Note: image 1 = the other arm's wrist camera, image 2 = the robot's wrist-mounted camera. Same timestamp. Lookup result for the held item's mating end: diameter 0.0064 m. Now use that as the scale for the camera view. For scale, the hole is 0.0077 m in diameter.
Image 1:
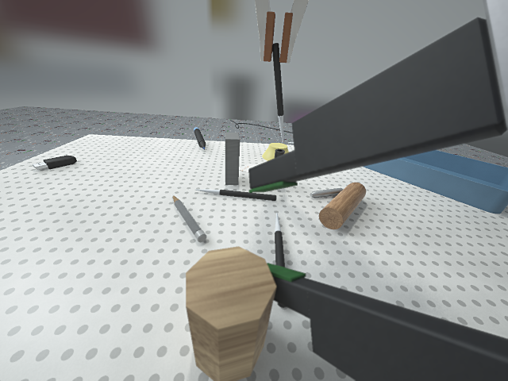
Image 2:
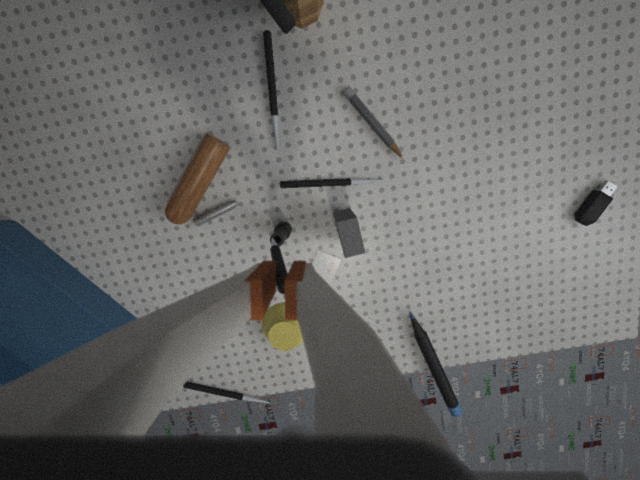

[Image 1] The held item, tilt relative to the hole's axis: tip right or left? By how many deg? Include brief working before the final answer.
Tip at (282, 142)
50 mm back along its center line: (279, 99)
If it were straight, that would be at (289, 99)
The difference has a component of 9.6 px left
At about 0.87 px/mm, that's 9.6 / 0.87 = 11.0 mm
Its rear end leans asin(11.0 / 50) = 13° that way, so its tip points right
Answer: 13 degrees right

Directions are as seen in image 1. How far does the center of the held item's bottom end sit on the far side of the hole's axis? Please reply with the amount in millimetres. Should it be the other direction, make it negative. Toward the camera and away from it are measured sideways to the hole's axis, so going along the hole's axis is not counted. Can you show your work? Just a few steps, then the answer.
Image 1: tip at (282, 142), hole at (280, 150)
Image 2: tip at (272, 238), hole at (277, 239)
Let g be the gap along the axis, d the offset away from image 1's camera, and s the offset to the right in image 1
s ≈ 2.0 mm
In image 1 it looks 10.7 mm out along the axis: 0.95 g + 0.3 d = 10.7
In image 2 it looks 1.3 mm out along the axis: 0.27 g + 0.82 d + 0.51 s = 1.3
Solving: g = 12.4 mm, d = -3.8 mm
Answer: -3.8
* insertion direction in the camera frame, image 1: [-0.07, 0.86, 0.51]
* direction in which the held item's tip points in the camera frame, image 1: [0.15, 0.88, 0.46]
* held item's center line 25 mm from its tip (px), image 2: (274, 246)
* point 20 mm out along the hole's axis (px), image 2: (273, 245)
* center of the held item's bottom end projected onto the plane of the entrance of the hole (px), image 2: (274, 235)
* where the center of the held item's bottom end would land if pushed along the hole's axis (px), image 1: (281, 151)

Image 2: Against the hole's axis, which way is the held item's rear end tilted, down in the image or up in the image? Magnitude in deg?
2 degrees down

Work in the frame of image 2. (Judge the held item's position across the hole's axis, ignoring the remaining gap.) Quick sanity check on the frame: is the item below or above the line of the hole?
Above

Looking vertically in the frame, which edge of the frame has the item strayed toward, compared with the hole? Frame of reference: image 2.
The top edge
